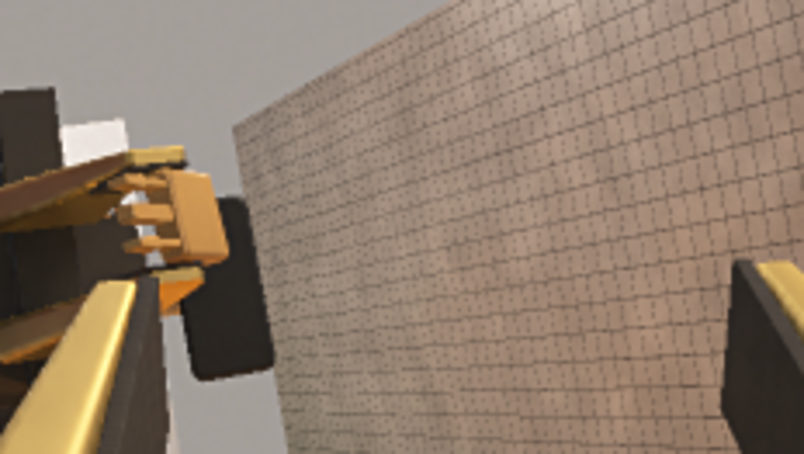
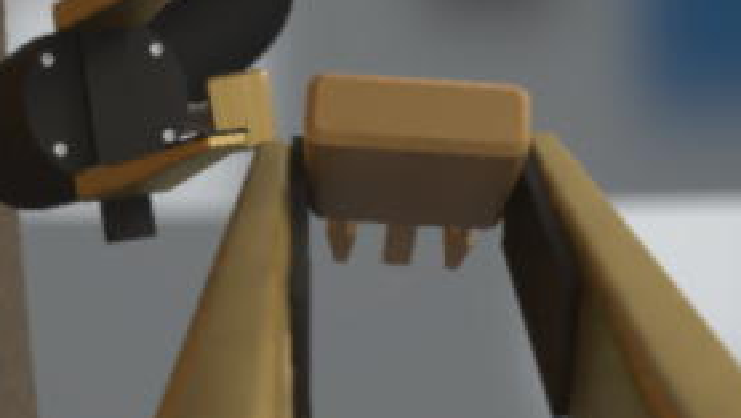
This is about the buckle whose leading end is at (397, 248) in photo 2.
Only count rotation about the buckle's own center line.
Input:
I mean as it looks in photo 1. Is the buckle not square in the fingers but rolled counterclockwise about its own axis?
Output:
yes
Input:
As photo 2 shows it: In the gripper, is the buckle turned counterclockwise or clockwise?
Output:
clockwise
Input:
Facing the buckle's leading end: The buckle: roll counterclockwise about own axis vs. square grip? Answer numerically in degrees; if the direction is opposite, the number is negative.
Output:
6
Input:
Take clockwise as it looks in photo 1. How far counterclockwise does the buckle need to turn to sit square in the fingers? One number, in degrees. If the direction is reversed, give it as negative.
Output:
-6
